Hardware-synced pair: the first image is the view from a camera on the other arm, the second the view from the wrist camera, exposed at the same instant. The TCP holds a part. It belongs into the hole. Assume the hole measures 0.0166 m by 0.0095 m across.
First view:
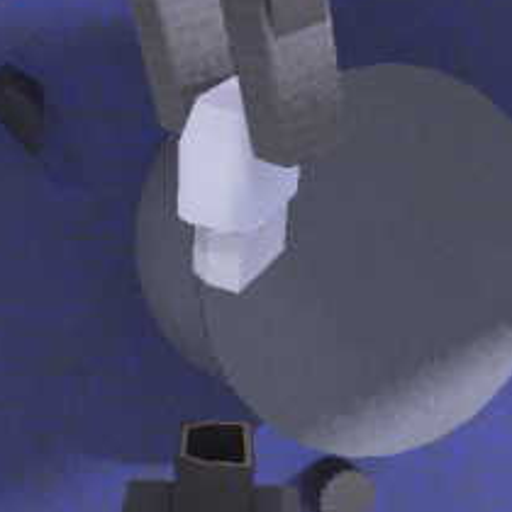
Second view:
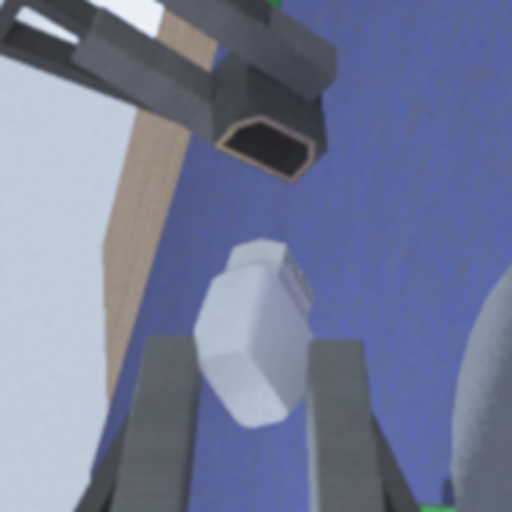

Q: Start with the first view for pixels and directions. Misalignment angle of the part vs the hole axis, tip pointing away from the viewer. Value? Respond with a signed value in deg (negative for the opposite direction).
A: 17
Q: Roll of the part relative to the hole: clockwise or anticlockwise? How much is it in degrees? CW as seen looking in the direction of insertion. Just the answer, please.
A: 26 degrees clockwise
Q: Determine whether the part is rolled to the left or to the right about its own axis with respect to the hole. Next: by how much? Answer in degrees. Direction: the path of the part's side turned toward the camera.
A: 26 degrees left
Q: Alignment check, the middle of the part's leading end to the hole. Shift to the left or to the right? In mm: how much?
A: 1.7 mm left
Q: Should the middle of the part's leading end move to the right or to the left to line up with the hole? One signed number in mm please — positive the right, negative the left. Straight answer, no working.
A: -1.7
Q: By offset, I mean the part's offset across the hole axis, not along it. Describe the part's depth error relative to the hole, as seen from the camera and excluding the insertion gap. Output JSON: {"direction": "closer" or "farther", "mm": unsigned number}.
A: {"direction": "farther", "mm": 1.2}
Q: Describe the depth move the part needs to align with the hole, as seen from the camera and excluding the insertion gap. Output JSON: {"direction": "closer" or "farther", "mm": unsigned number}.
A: {"direction": "closer", "mm": 1.2}
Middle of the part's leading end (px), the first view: (236, 264)
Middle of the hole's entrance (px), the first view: (215, 442)
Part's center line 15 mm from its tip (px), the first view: (241, 176)
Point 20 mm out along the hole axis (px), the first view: (221, 327)
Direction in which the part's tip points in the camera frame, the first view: [-0.08, 0.82, 0.56]
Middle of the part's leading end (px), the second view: (278, 274)
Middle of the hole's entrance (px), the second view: (270, 147)
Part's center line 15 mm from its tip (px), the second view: (260, 332)
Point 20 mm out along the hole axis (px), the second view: (275, 223)
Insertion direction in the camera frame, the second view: [-0.10, -0.72, 0.68]
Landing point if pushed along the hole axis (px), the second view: (270, 155)
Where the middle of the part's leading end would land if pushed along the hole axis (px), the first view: (226, 439)
